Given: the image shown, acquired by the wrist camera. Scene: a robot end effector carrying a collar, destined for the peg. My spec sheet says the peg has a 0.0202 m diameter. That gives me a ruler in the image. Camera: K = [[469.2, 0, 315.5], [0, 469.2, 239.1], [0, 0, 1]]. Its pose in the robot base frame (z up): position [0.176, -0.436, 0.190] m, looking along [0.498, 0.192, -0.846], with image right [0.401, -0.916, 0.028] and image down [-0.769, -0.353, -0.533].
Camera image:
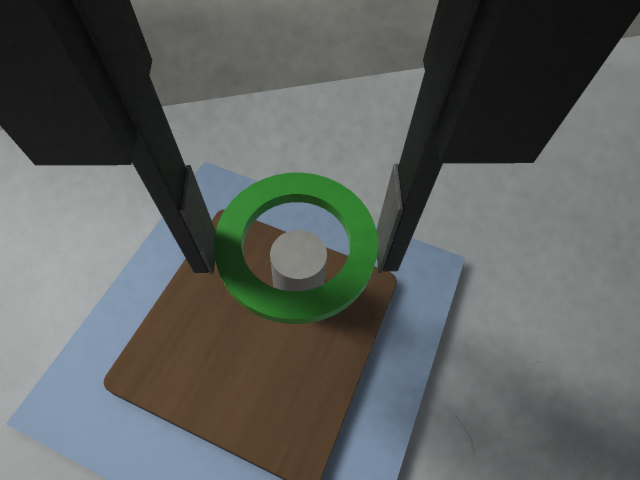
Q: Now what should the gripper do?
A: Swing the collar's back end 5° away from the camera, pivoting on its lower end. Move the collar 18.9 mm away from the camera. Then slide it straight on.
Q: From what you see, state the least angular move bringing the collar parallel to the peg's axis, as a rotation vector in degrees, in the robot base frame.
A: [-1, 5, 0]
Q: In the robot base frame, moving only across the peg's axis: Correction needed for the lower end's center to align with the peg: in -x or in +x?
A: +x
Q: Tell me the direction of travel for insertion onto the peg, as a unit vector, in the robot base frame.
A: [0.00, 0.00, -1.00]
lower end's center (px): (296, 247)
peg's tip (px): (298, 253)
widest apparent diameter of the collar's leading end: 159 px
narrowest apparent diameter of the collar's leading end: 142 px
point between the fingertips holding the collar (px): (296, 254)
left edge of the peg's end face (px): (270, 253)
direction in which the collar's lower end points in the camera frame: [-0.01, 0.46, 0.89]
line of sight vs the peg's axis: 30°
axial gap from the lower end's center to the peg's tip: 35.5 mm
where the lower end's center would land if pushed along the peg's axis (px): (297, 302)
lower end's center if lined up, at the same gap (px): (298, 191)
